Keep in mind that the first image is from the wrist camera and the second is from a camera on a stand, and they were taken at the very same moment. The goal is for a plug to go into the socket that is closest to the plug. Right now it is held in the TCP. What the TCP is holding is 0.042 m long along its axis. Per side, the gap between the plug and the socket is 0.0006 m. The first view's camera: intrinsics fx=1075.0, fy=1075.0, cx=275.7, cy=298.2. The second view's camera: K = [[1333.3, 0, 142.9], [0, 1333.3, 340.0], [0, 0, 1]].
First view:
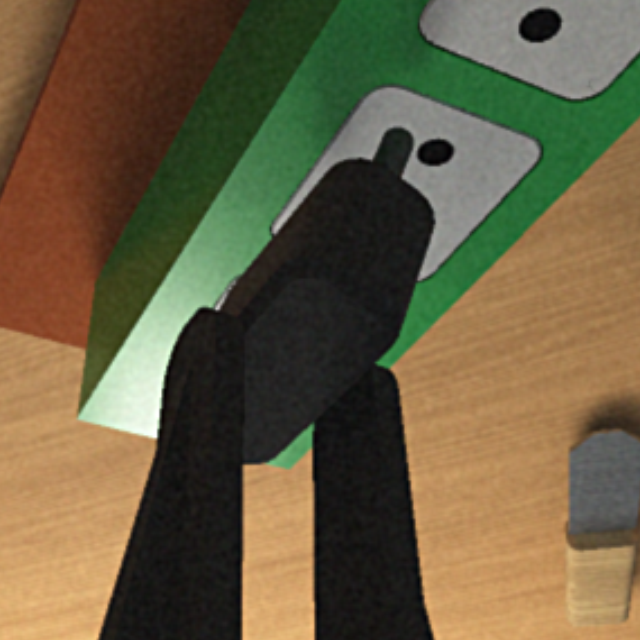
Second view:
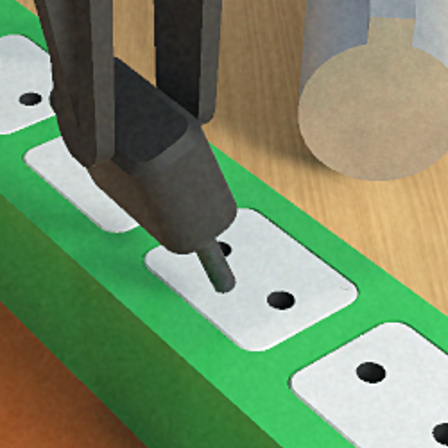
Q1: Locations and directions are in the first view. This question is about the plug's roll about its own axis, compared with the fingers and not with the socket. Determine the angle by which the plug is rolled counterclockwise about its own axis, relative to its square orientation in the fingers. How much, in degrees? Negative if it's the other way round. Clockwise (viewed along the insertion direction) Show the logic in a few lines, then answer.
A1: Across its leading end, its midline runs from (347,176) to (371,193)
Square in the fingers, that would run from (347,176) to (372,193)
So it's rolled about 1° clockwise
Answer: -1

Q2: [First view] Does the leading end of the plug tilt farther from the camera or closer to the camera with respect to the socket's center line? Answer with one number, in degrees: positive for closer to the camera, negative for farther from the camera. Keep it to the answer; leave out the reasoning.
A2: -16

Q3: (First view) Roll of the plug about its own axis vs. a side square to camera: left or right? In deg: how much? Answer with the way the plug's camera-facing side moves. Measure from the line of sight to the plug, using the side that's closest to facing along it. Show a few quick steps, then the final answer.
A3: Across its leading end, its midline runs from (347,176) to (371,193)
Square to the camera, that would run from (346,178) to (373,191)
So it's rolled about 14° right
Answer: 14° right

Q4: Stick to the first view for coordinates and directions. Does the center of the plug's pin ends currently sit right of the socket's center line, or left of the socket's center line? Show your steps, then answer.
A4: Leading end at (359,185), socket at (401,194)
Gap along the axis ≈ 5.8 mm
Pushed straight in, it lands at (357,155)
Its miss has a component of 39.8 px left
Scale that way ≈ 6.88 px/mm
Offset = 39.8 / 6.88 = 5.8 mm
Answer: Left

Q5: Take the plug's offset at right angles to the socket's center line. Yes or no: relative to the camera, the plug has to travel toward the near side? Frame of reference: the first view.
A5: No

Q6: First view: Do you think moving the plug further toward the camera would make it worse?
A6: Yes

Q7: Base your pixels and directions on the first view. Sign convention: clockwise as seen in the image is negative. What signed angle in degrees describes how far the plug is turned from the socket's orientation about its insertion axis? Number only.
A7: -4

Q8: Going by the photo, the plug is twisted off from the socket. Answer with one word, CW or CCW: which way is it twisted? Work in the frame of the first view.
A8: CW

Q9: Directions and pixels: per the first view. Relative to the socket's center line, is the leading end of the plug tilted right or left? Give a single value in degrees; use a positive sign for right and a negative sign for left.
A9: 15
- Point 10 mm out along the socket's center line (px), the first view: (406,245)
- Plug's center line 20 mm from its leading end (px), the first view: (323,266)
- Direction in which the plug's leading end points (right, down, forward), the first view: [0.29, -0.59, 0.75]
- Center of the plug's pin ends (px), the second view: (197,260)
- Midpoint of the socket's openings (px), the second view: (248,274)
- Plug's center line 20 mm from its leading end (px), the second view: (162,191)
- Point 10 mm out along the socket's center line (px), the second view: (251,234)
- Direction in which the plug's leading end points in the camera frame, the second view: [0.35, 0.57, 0.75]
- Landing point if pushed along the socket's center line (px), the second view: (196,283)

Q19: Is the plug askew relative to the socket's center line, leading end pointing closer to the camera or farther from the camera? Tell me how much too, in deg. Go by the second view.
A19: 10° farther

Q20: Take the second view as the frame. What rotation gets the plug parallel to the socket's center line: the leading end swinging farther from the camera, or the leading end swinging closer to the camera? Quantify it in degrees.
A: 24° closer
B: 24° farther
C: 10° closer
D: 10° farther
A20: C

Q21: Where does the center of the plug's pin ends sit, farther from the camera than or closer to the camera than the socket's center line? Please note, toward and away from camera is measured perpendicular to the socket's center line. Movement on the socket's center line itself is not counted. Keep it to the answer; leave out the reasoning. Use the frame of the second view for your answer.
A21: Closer

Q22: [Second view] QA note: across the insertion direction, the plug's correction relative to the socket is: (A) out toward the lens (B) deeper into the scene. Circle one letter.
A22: B
